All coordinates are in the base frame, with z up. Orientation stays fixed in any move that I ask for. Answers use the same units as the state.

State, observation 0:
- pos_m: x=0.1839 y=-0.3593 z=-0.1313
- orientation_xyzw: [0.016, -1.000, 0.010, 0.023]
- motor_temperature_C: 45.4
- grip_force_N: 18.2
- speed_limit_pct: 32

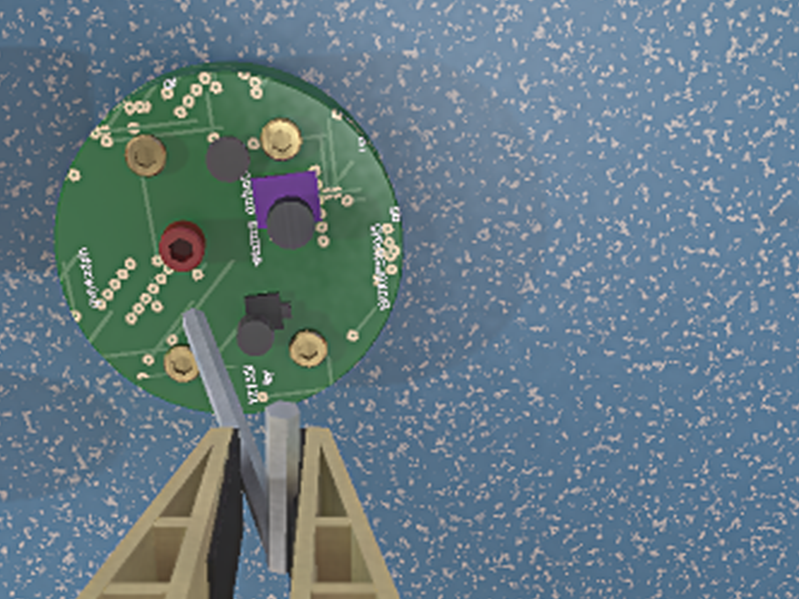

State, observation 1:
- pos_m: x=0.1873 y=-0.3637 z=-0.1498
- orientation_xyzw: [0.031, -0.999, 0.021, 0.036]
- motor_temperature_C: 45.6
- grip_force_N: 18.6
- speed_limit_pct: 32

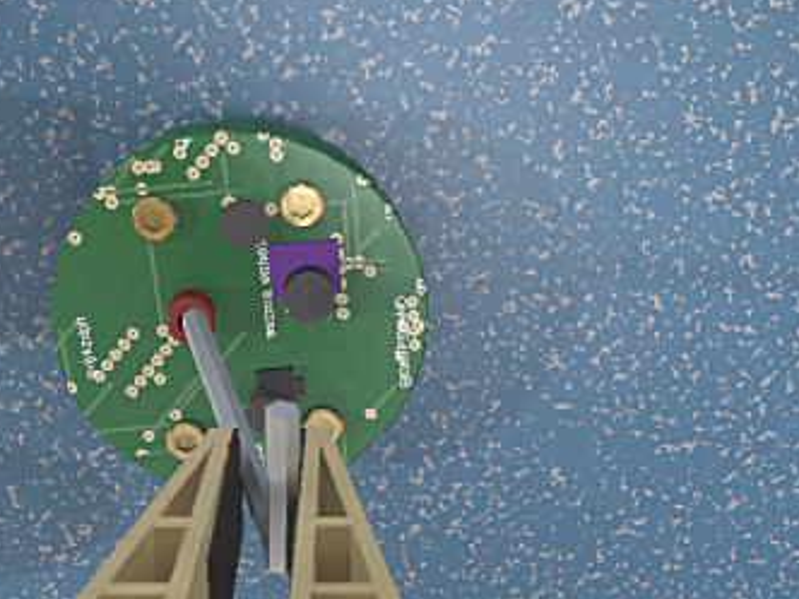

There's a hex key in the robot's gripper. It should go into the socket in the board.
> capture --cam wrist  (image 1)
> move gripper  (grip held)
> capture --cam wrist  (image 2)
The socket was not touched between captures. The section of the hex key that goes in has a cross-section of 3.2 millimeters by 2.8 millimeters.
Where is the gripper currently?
x=0.1873 y=-0.3637 z=-0.1498
